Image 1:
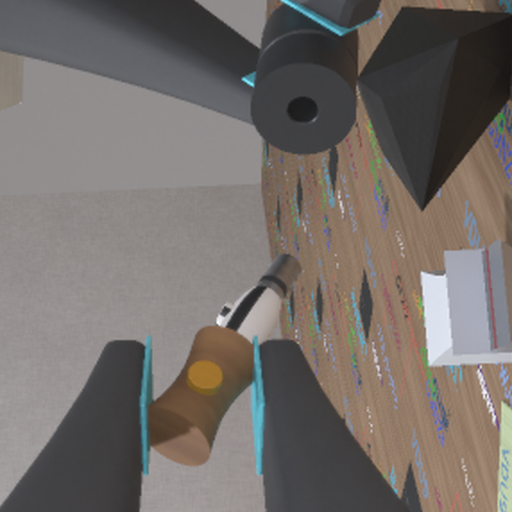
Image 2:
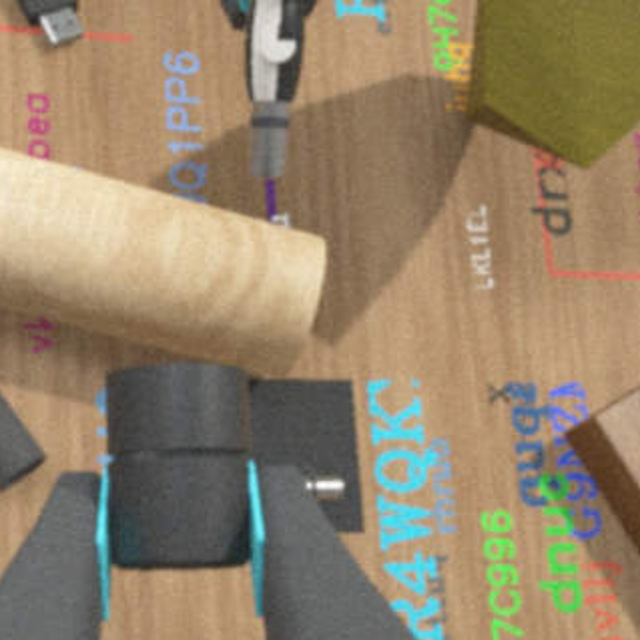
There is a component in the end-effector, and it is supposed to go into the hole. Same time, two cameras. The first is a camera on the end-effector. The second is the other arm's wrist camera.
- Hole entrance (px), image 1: (303, 110)
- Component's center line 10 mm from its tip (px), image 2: (271, 92)

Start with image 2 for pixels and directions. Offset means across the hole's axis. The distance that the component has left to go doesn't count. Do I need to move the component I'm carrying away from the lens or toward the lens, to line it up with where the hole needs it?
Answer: I need to move it toward the lens.
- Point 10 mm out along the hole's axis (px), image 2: (174, 294)
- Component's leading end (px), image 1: (288, 265)
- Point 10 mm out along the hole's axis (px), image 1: (299, 145)
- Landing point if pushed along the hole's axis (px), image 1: (297, 170)

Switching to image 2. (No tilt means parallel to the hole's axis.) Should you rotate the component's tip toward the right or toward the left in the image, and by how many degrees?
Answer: Toward the right, 4.3°
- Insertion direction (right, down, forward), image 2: [0.02, 1.00, -0.02]
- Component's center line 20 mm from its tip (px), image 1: (233, 347)

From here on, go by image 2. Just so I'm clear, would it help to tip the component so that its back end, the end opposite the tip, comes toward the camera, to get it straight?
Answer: No

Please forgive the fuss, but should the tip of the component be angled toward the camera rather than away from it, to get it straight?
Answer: Yes
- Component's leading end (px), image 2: (266, 176)
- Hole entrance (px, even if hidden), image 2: (176, 374)
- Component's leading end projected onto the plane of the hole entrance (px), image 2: (271, 374)
